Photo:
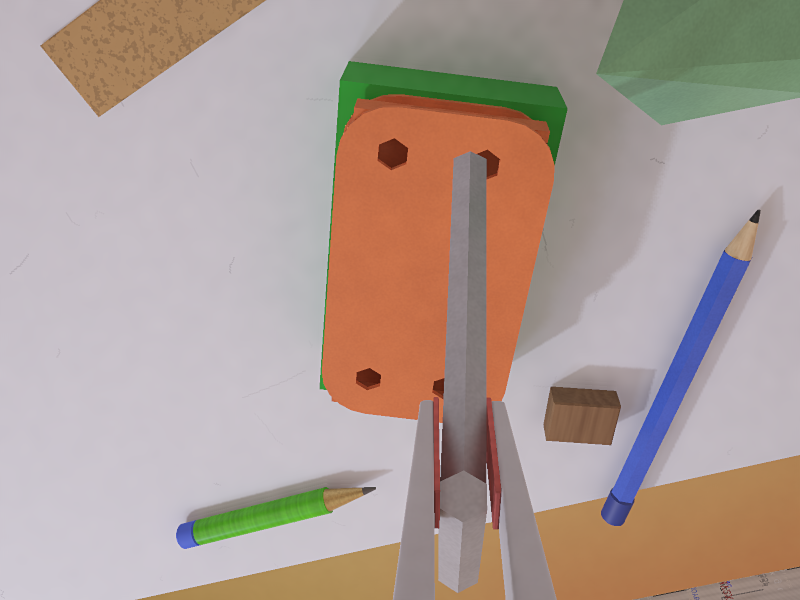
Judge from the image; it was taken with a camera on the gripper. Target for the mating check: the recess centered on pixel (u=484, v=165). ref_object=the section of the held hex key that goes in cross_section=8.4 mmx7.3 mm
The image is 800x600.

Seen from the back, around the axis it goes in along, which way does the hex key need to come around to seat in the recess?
Clockwise
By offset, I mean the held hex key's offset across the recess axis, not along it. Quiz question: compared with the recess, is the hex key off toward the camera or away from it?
Toward it
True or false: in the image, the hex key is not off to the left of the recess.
False
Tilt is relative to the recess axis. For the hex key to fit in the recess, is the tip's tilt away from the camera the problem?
No
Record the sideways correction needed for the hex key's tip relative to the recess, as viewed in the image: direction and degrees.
Left, 4°
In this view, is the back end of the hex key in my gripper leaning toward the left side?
Yes
